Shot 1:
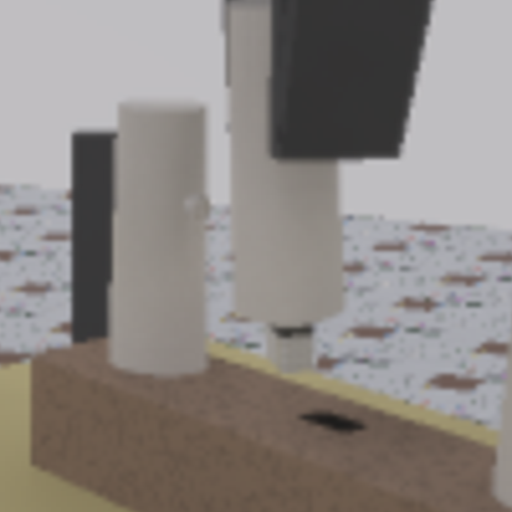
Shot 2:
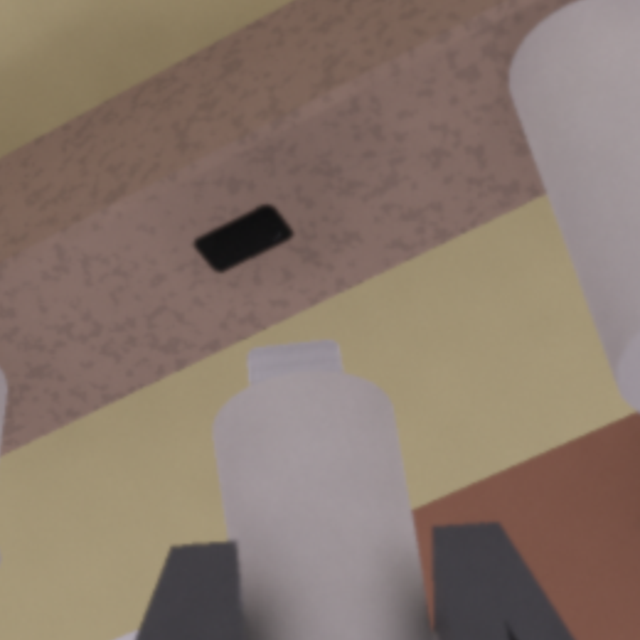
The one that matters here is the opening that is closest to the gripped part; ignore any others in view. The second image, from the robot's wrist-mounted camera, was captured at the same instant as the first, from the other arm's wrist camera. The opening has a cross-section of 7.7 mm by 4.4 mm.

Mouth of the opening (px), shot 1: x=333, y=421
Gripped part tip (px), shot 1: x=290, y=362
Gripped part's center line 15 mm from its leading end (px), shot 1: x=286, y=229
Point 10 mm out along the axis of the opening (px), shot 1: x=337, y=336
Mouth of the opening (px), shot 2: x=243, y=238
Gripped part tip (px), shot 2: x=293, y=359
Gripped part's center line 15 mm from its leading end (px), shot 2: x=317, y=513
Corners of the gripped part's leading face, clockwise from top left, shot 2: x=246, y=347, x=338, y=337, x=339, y=371, x=248, y=381
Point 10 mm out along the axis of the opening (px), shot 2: x=250, y=321
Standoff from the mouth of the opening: 8.1 mm
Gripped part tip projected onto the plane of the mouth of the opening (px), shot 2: x=286, y=292
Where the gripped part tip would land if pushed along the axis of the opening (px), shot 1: x=287, y=432

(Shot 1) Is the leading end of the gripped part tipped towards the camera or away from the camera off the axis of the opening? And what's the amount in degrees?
4° away

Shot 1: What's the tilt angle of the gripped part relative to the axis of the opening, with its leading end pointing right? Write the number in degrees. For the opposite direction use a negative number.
+4

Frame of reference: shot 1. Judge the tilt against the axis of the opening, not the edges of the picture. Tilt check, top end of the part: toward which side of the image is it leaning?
Left

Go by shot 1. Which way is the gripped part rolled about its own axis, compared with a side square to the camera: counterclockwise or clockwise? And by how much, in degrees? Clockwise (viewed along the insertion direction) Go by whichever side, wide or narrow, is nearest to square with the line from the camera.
Can't tell exactly from this view: somewhere between 9° clockwise and 26° counterclockwise. A closer look or another angle would help.

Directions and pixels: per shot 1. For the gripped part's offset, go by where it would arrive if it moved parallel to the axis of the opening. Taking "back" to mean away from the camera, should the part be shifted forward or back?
back

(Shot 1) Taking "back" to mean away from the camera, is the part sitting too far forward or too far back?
too far forward

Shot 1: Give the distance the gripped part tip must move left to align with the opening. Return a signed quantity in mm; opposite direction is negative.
-4.9

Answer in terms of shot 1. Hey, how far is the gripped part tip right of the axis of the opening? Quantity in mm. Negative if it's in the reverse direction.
-4.9

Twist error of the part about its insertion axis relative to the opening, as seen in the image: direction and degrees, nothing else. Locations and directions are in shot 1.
clockwise 28°

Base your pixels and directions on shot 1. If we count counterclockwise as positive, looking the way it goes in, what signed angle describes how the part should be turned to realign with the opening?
28°
